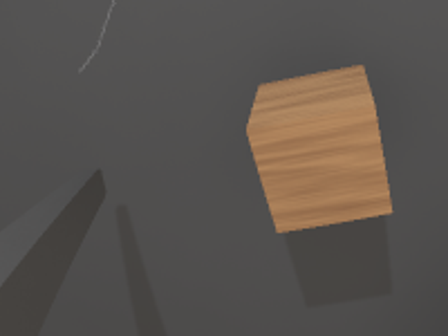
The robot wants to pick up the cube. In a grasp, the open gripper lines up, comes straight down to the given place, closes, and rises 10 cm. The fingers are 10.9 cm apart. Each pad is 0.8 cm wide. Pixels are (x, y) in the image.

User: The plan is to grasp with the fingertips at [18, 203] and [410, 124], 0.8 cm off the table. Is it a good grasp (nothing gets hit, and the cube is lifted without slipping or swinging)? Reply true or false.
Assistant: true
